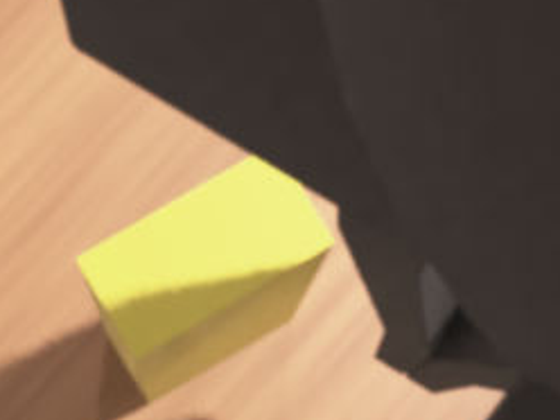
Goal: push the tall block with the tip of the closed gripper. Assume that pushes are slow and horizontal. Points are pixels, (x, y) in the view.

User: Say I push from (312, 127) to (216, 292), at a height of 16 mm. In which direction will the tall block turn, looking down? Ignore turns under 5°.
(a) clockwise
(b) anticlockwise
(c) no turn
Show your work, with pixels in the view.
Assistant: In the view, it goes mostly down.
The center of mass is at (201, 295). Projected to the push's height, it's at (200, 317).
The push's line passes through the center of mass.
Pushing down, through the center of mass, slides it with almost no turn.
Answer: c
